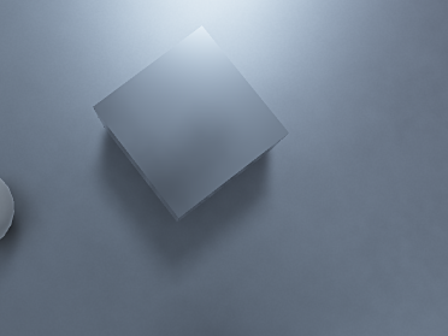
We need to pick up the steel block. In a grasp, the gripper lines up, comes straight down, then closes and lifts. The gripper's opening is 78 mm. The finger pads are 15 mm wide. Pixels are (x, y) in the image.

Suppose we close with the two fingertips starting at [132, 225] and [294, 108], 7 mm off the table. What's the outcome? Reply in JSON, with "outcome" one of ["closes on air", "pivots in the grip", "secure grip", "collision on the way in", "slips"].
{"outcome": "secure grip"}
